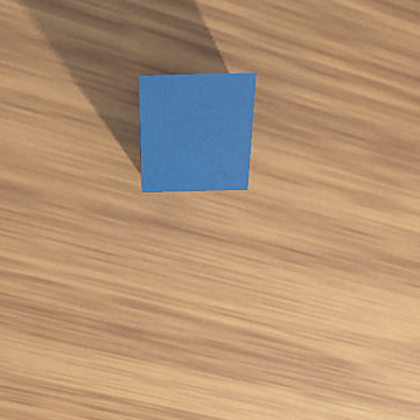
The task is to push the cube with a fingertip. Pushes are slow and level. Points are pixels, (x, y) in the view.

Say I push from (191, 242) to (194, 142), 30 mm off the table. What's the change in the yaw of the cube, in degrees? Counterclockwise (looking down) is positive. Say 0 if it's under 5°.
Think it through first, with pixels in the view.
In the view, it goes mostly up.
The center of mass is at (189, 131). Projected to the push's height, it's at (194, 134).
The push's line passes through the center of mass.
Pushing up, through the center of mass, slides it with almost no turn.
Answer: 0
